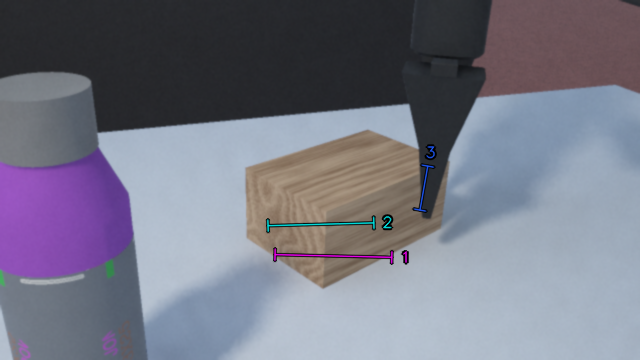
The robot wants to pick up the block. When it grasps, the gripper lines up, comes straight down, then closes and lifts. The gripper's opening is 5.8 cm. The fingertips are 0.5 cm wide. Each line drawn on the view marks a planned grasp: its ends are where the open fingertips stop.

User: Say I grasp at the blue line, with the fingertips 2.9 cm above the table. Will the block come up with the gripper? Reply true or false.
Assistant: false
